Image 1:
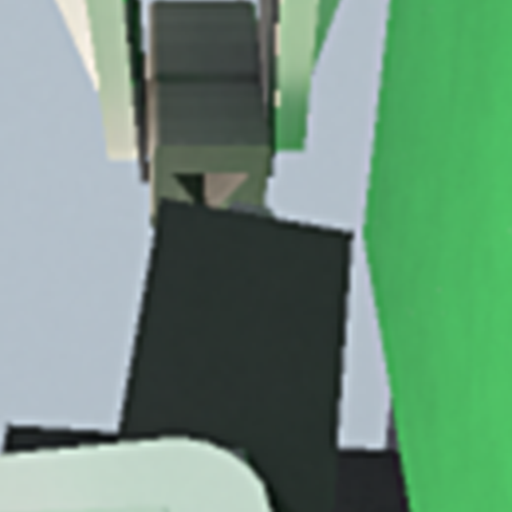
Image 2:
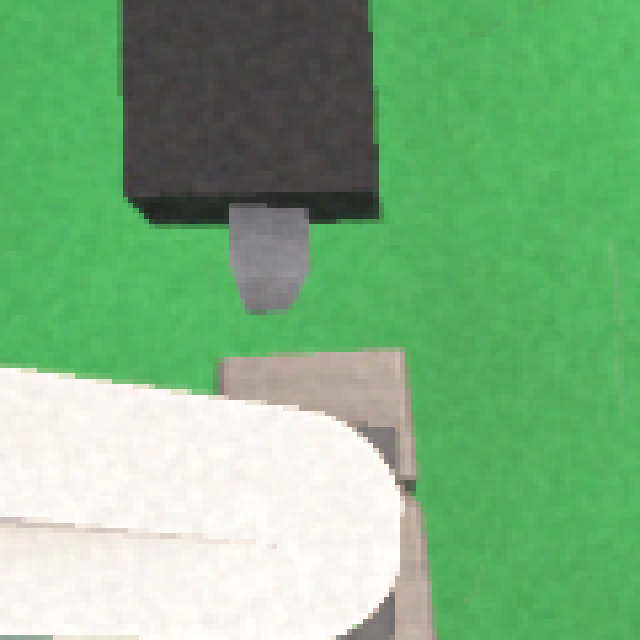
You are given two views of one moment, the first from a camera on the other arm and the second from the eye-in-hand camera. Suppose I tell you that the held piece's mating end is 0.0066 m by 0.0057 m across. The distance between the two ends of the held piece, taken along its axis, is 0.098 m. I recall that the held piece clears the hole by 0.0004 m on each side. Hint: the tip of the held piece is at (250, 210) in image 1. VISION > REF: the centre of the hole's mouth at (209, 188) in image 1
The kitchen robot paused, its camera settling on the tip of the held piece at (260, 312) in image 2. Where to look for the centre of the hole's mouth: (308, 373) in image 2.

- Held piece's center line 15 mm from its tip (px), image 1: (234, 333)
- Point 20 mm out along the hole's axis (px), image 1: (219, 345)
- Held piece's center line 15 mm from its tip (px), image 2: (254, 113)
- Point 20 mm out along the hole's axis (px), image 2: (285, 110)
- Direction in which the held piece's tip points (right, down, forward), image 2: [0.01, 0.96, -0.30]
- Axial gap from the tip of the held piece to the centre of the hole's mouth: 6 mm
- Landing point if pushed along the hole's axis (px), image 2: (266, 387)
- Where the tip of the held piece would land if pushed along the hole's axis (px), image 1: (246, 169)
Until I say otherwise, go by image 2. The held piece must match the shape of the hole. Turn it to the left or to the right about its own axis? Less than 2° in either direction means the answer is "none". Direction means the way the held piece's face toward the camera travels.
Right
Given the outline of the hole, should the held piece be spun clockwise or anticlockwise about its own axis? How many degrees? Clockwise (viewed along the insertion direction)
5° anticlockwise
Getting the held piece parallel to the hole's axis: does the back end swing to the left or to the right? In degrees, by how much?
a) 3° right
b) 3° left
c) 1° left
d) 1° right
b
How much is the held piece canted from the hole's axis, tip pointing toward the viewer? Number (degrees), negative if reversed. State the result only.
-9
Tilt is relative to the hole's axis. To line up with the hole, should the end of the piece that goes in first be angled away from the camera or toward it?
toward
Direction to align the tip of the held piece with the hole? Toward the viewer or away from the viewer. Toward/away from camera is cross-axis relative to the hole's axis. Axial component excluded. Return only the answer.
Toward
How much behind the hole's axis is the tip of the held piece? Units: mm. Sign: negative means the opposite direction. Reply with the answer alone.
4
